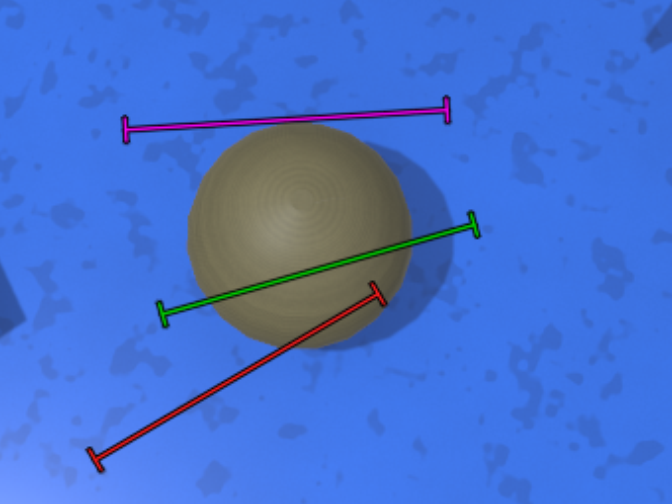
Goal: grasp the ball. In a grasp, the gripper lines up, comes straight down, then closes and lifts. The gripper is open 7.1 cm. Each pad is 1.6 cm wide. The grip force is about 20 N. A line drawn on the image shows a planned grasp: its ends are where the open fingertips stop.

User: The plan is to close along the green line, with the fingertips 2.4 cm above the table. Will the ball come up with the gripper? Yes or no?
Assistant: Yes
